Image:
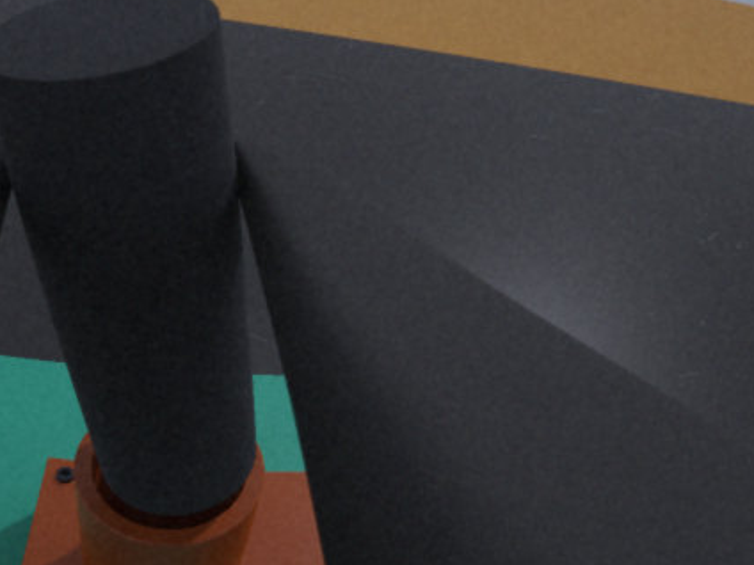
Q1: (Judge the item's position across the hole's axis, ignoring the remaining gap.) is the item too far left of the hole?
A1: no

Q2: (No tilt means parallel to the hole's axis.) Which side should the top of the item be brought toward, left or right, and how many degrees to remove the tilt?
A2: Right, 9°

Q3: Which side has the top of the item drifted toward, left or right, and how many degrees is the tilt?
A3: Left, 9°

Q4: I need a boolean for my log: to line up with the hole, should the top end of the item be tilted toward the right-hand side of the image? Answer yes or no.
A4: yes

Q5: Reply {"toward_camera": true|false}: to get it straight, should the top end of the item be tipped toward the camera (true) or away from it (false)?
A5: {"toward_camera": false}
